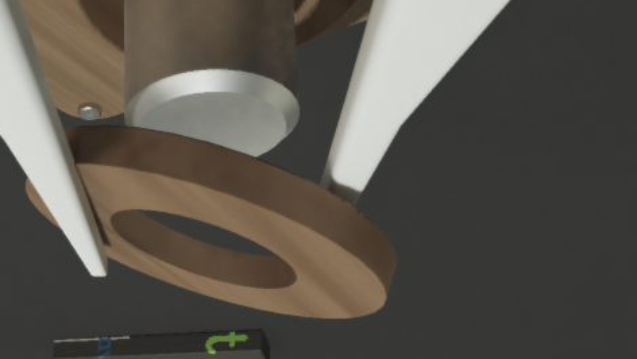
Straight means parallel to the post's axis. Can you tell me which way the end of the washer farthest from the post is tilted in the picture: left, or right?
Left

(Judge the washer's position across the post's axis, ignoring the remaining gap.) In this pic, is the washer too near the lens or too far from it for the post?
Too near

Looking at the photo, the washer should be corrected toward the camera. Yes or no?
No

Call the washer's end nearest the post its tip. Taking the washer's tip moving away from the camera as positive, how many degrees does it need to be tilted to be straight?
4.6°

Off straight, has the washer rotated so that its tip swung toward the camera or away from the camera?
Toward the camera

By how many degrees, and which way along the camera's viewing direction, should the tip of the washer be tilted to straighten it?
4.6° away from the camera
